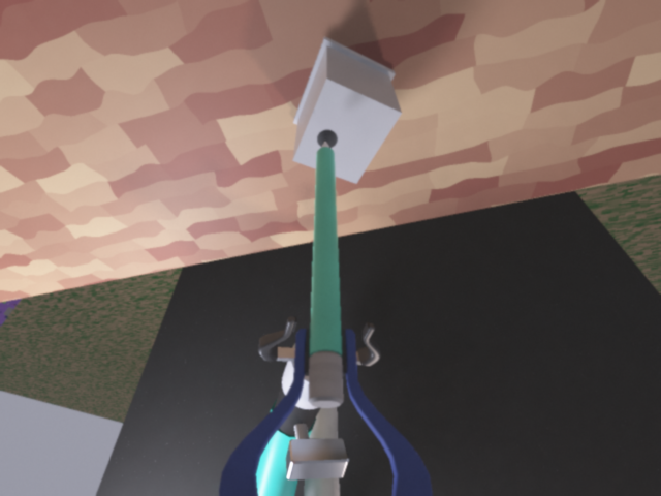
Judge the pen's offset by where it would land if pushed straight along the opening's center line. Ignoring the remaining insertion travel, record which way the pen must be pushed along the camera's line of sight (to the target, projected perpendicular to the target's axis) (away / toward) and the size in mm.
Away, 6 mm
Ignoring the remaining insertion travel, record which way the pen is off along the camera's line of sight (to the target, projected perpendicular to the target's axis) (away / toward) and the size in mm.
Toward, 6 mm
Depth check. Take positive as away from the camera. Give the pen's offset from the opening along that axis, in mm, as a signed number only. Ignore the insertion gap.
-6
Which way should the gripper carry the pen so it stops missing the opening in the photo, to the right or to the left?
It should carry it to the right.
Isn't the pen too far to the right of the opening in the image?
No
